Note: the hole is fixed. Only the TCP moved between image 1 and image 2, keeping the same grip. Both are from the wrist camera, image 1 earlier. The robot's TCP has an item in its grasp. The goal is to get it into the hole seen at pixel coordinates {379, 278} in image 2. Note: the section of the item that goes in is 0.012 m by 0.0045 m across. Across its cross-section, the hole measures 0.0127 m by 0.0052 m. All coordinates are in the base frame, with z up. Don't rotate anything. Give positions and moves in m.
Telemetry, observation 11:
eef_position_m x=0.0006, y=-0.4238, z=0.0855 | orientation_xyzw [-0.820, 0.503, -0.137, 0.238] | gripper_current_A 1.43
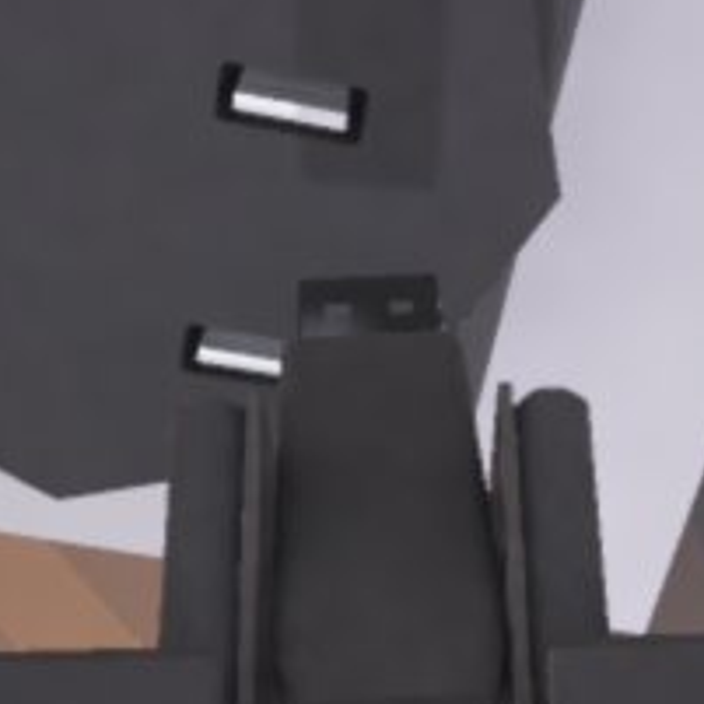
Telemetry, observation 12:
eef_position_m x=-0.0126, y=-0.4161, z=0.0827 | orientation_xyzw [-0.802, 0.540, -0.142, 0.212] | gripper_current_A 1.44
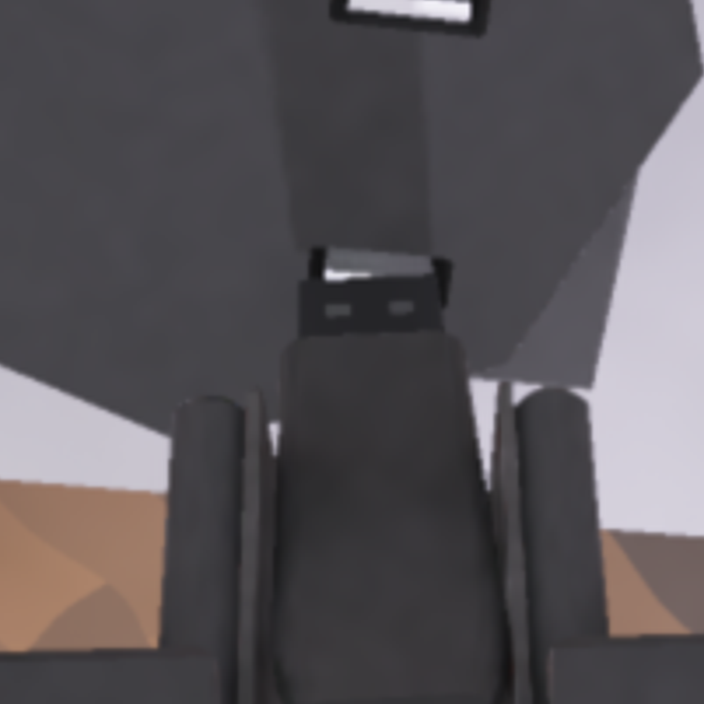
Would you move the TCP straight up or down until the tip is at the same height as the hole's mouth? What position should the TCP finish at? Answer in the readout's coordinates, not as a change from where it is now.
x=-0.0126, y=-0.4161, z=0.0801
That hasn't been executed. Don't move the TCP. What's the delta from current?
x=0.0000, y=0.0000, z=0.0000
